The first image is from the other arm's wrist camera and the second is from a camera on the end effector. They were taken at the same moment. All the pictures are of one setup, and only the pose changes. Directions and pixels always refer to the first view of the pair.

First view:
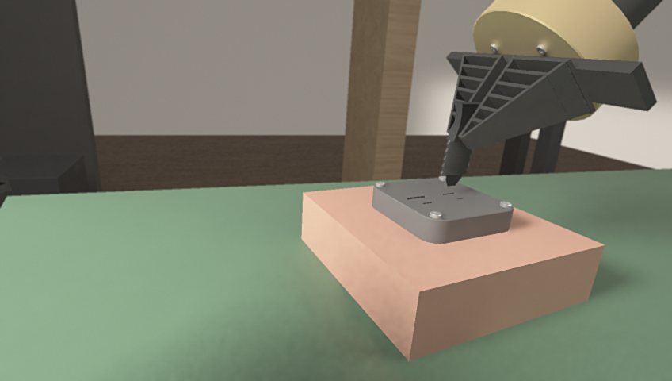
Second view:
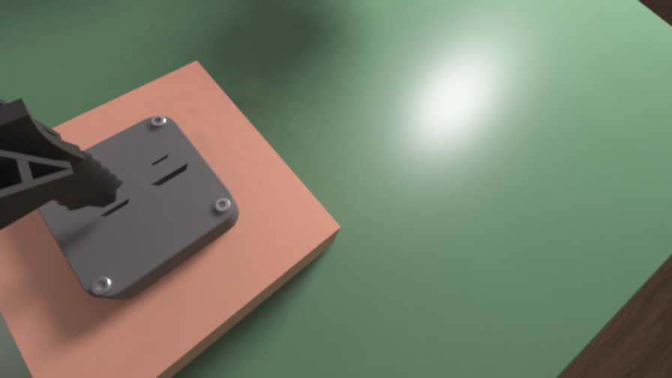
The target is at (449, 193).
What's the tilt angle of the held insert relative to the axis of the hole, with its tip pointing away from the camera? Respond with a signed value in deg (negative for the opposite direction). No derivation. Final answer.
3.9

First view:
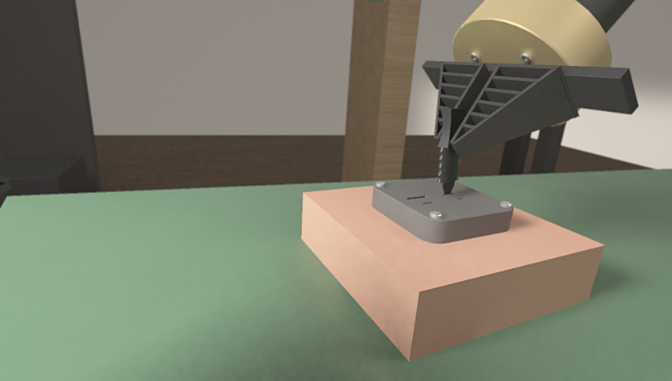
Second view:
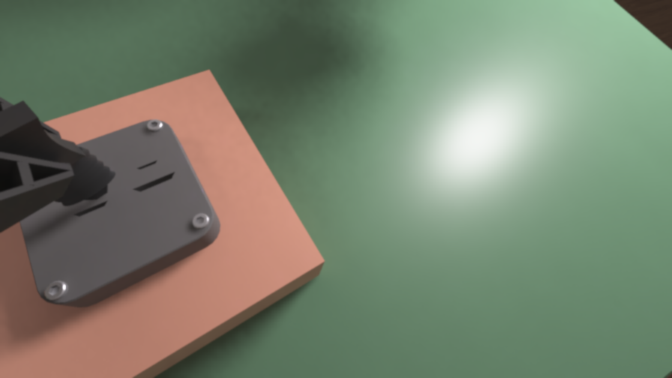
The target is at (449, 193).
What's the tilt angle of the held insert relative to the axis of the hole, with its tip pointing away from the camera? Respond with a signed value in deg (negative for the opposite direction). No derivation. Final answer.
-3.4

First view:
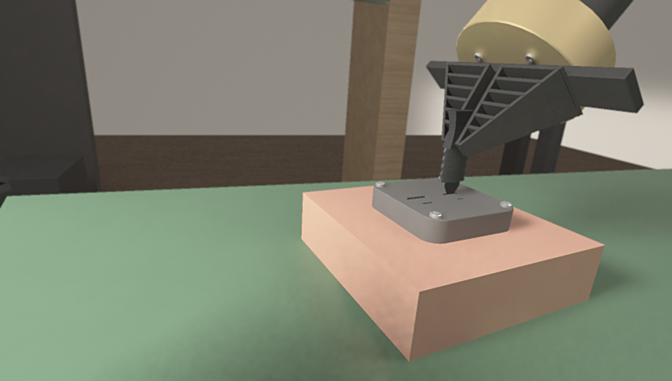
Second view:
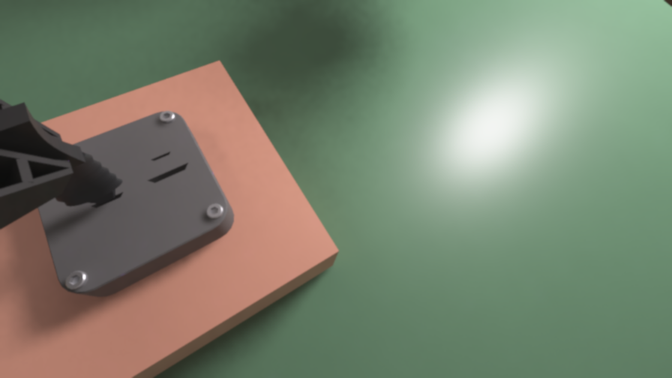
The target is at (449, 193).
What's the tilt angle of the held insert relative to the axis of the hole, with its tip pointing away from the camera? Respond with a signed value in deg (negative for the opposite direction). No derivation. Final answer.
0.0

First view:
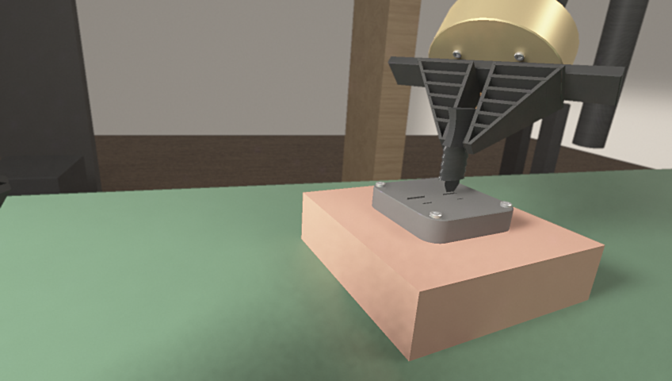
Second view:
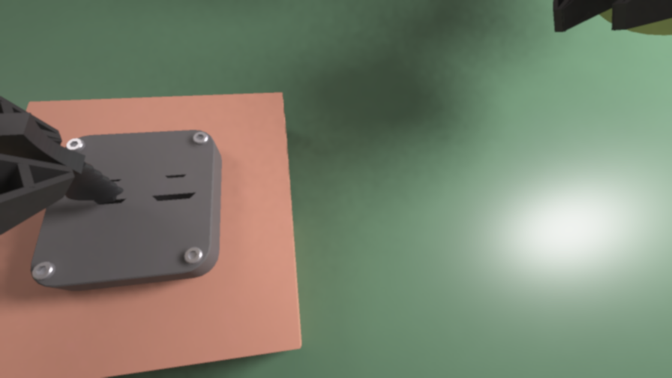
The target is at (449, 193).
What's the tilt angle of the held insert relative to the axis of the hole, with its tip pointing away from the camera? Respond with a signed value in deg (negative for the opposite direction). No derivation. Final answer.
0.0
